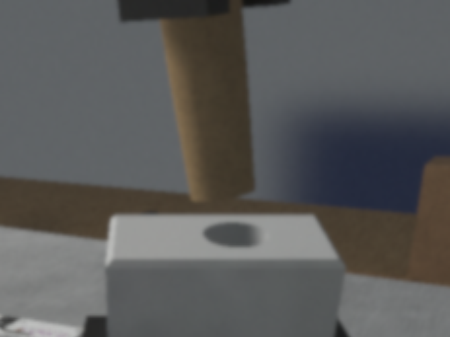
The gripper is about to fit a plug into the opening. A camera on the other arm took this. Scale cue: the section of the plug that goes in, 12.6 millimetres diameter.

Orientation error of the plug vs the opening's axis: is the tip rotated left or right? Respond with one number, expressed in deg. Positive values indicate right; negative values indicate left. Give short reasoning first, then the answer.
Tip at (223, 194)
20 mm back along its center line: (207, 69)
If it were straight, that would be at (231, 69)
The difference has a component of 24.2 px left
At about 6.36 px/mm, that's 24.2 / 6.36 = 3.8 mm
Its back end leans asin(3.8 / 20) = 11° that way, so its tip points right
Answer: 11

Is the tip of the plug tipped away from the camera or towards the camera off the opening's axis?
towards

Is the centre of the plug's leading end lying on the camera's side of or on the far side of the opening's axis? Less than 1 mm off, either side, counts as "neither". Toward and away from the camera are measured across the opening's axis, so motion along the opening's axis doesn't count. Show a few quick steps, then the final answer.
Tip at (223, 194), opening at (235, 234)
Gap along the axis ≈ 12.1 mm
Pushed straight in, it lands at (218, 259)
Its miss has a component of 25.4 px towards the camera
Scale that way ≈ 2.13 px/mm
Offset = 25.4 / 2.13 = 11.9 mm
Answer: camera's side

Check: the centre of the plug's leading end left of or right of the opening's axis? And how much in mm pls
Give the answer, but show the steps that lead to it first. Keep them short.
Tip at (223, 194), opening at (235, 234)
Gap along the axis ≈ 12.1 mm
Pushed straight in, it lands at (218, 259)
Its miss has a component of 15.0 px left
Scale that way ≈ 5.34 px/mm
Offset = 15.0 / 5.34 = 2.8 mm
Answer: left, 2.8 mm
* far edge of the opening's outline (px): (236, 222)
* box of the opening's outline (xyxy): [202, 222, 268, 247]
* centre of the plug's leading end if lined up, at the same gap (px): (240, 173)
